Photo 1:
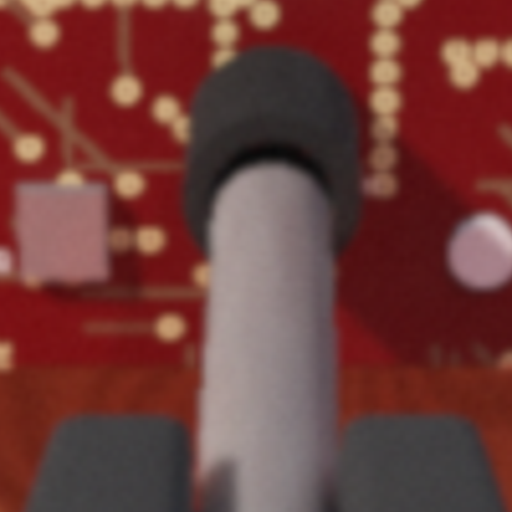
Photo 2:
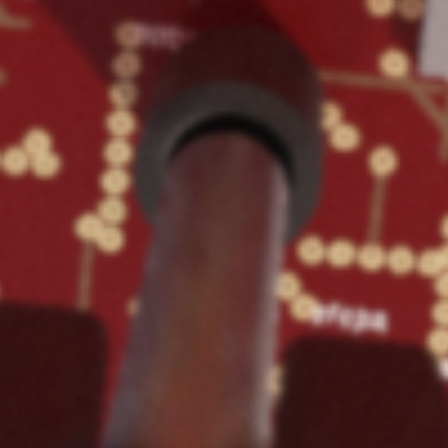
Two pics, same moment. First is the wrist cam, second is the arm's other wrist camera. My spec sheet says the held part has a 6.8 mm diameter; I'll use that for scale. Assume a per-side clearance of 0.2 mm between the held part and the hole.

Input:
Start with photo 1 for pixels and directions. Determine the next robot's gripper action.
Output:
It's lined up and straight, so push it straight in.
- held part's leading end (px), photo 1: [272, 220]
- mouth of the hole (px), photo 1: [272, 201]
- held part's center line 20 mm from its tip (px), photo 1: [270, 367]
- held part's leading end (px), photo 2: [224, 193]
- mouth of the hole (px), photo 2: [227, 174]
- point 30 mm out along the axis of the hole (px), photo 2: [191, 395]
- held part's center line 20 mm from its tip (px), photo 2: [202, 335]
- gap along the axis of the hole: 3.1 mm
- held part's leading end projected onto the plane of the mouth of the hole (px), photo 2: [227, 174]
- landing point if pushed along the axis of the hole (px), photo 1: [272, 200]
